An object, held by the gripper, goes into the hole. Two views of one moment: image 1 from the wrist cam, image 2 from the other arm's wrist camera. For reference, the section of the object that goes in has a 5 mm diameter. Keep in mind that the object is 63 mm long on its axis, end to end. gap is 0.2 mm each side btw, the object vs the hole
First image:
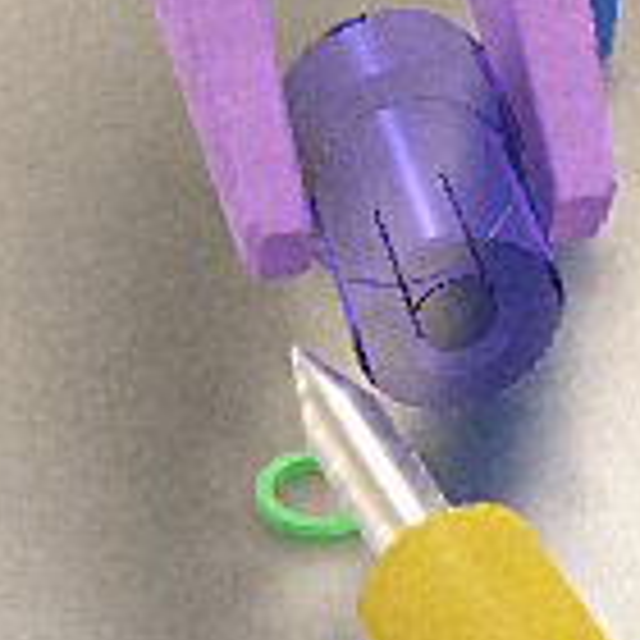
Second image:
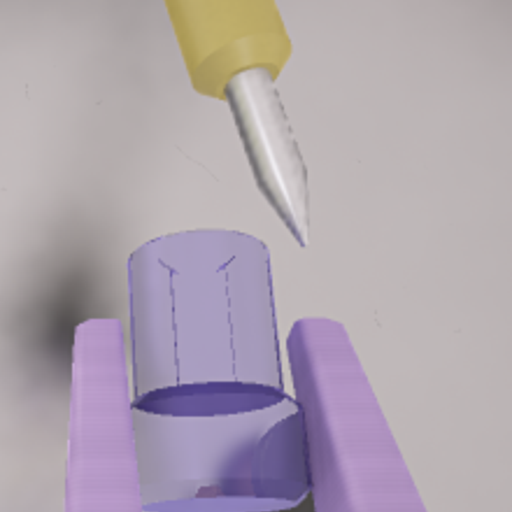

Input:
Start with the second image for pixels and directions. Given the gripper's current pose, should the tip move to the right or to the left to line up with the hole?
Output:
left
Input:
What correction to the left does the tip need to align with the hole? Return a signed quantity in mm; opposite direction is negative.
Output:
10.3
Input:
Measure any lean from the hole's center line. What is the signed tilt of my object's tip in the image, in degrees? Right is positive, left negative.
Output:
12°
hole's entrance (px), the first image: (461, 327)
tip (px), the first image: (296, 351)
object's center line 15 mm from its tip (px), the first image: (398, 509)
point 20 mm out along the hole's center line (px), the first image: (546, 551)
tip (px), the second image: (306, 246)
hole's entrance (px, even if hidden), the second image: (196, 256)
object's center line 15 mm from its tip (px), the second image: (259, 116)
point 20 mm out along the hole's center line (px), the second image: (183, 80)
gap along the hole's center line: 0.8 mm
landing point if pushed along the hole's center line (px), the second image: (307, 254)
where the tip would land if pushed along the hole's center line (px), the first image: (293, 342)
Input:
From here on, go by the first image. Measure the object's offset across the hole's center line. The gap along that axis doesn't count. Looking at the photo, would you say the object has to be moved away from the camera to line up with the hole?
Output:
Yes
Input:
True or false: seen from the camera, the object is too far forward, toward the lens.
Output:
True
